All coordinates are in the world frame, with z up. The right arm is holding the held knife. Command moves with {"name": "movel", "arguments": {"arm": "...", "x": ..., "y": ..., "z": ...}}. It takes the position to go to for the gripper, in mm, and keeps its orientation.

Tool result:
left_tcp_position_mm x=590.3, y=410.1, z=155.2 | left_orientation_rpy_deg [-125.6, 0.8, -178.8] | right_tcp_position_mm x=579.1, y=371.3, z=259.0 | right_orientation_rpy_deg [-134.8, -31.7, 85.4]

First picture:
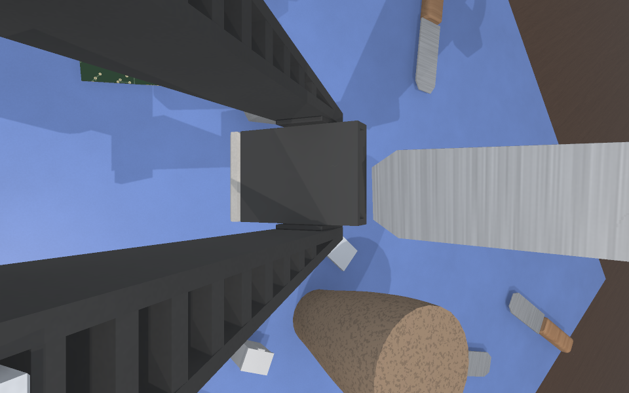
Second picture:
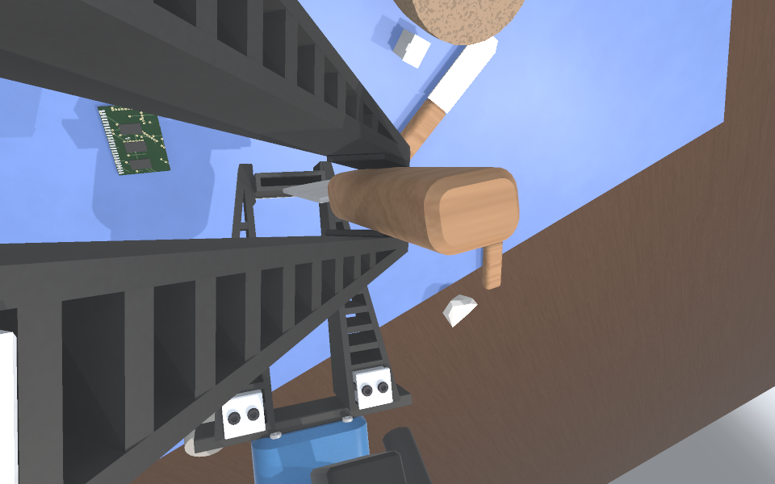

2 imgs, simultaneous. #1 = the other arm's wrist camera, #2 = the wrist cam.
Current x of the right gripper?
579.1
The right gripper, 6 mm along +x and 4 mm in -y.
{"name": "movel", "arguments": {"arm": "right", "x": 585.1, "y": 367.3, "z": 259.0}}
